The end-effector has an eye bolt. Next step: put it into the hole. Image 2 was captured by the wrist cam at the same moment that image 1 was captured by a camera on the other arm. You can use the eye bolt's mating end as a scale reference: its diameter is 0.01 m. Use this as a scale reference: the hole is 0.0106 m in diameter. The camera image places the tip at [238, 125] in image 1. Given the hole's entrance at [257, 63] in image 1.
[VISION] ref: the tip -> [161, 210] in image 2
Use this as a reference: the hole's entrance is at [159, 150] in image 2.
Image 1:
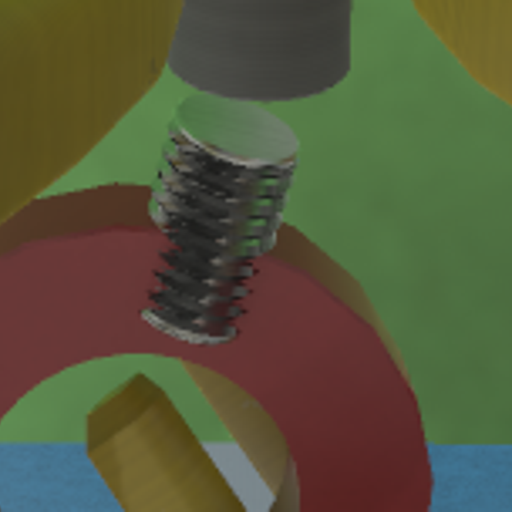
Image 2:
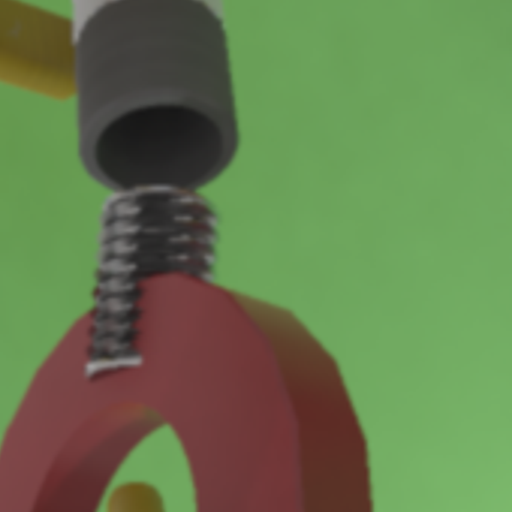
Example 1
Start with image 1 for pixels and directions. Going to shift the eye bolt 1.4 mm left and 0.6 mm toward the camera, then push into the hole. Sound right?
No. That move goes the wrong way. Swing the eye bolt's rear end 16 deg right, pivoting on its tip. Move the eye bolt 1.4 mm right and 0.6 mm toward the camera. Then slide it straight in.
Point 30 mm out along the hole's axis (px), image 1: [256, 445]
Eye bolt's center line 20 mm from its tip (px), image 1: [167, 366]
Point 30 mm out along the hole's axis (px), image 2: [185, 481]
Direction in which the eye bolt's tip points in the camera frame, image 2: [0.09, -0.96, 0.27]
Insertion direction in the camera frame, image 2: [-0.04, -0.87, 0.49]
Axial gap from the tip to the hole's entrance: 5.0 mm
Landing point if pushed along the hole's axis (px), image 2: [157, 162]
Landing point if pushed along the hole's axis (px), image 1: [238, 59]
